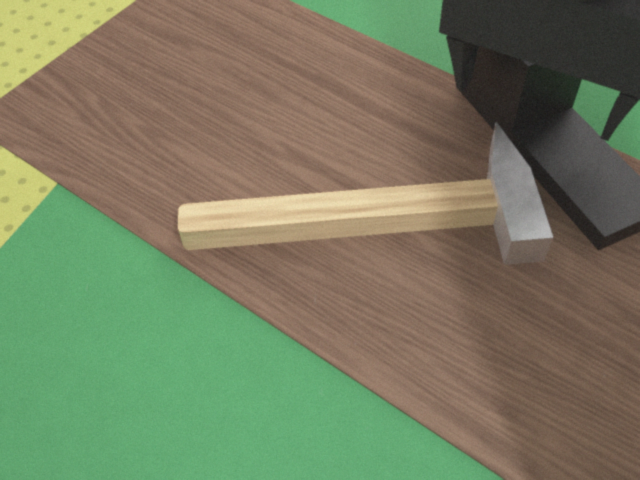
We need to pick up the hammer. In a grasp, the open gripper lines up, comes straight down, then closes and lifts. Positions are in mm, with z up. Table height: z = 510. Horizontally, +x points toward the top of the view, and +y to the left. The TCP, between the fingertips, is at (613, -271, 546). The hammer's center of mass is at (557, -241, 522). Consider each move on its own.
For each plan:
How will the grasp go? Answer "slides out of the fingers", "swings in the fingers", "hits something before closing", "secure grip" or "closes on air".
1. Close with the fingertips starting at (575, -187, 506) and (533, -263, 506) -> hits something before closing
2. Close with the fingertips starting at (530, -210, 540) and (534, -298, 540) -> closes on air
